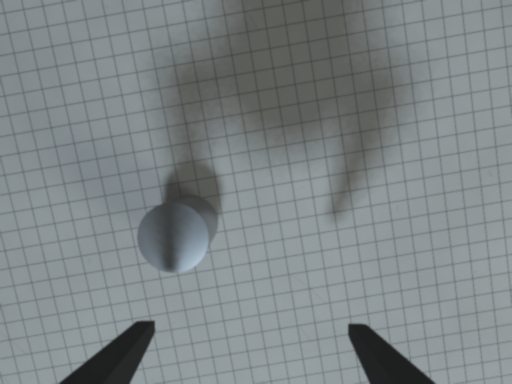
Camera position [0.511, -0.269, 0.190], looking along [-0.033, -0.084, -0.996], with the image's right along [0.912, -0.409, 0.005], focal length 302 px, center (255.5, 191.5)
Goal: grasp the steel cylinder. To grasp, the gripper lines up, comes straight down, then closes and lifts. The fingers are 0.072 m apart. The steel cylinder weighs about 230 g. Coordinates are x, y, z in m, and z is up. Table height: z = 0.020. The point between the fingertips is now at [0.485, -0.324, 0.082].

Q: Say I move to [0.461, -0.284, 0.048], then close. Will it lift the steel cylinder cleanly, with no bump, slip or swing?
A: Yes.

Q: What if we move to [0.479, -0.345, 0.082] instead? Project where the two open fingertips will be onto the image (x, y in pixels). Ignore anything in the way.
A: [165, 380] and [354, 382]

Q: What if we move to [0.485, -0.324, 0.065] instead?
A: [168, 304] and [335, 307]
